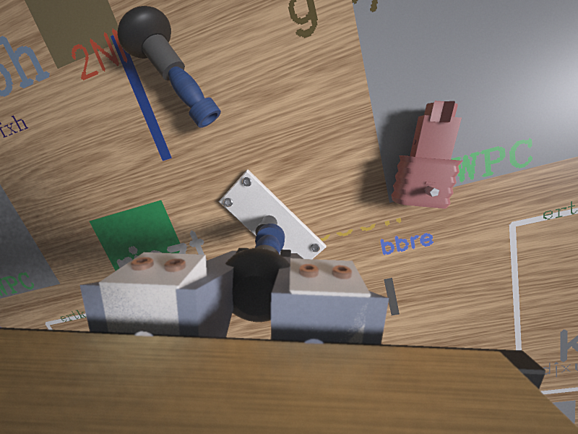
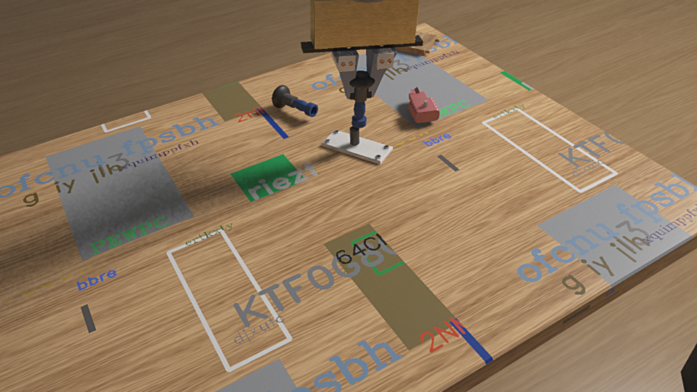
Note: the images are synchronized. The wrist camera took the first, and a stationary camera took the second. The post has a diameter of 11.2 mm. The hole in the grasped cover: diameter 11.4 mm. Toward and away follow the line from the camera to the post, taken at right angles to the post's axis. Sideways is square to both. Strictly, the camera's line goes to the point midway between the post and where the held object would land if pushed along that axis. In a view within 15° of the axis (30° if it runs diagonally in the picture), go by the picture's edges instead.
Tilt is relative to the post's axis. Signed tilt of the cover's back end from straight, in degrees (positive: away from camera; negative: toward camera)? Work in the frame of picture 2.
+3°
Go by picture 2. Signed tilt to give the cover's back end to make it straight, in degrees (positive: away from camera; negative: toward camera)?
-3°
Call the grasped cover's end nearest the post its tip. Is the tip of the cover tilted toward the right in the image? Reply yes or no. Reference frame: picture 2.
no
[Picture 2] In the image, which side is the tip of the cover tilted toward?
Left
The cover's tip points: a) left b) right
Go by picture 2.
a
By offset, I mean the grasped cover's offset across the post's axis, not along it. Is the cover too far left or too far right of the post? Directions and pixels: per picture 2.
right
